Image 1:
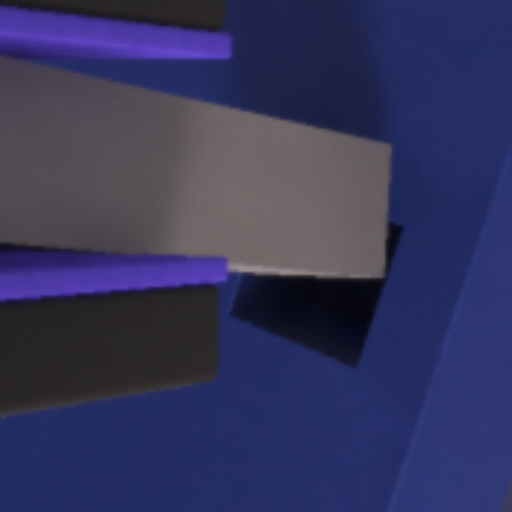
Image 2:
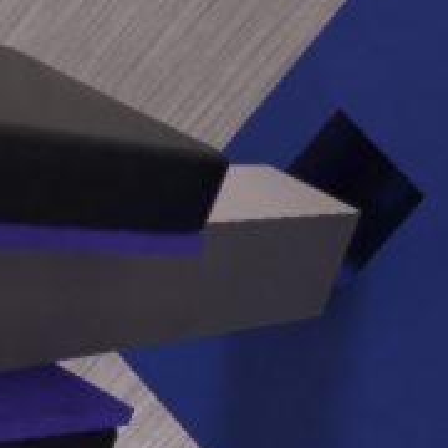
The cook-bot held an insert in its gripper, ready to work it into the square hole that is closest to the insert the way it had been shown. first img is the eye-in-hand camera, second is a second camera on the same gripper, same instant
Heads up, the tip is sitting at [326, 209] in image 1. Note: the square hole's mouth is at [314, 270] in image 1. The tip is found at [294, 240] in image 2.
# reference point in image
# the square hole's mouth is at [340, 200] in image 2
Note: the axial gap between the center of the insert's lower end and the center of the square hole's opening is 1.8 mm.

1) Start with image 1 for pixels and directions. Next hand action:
Tilt the insert's back end 5.2 deg toward the bottom of the picture, pivoting on its tip. Roll it 18.7 deg clockwise, as seen from its back end. Shift the insert 5 mm toward the bottom of the picture and 2 mm to the far side. Then guide it straight in.
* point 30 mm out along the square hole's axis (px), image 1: [125, 290]
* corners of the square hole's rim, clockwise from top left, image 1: [273, 175], [402, 226], [355, 367], [228, 313]
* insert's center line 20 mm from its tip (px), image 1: [205, 191]
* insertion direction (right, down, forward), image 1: [0.36, -0.01, 0.93]
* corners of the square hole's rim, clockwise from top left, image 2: [339, 109], [424, 196], [341, 292], [259, 204]
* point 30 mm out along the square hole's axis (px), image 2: [180, 177]
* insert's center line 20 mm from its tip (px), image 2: [184, 250]
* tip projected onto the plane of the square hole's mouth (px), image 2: [302, 241]
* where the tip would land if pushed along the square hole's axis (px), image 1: [336, 209]
